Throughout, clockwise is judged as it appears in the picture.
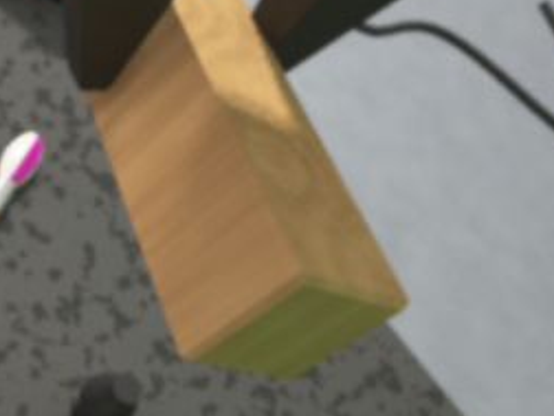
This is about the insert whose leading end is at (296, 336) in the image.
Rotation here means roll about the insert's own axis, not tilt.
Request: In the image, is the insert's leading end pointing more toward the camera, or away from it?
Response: toward
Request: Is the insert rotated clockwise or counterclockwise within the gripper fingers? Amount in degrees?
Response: clockwise, 16 degrees
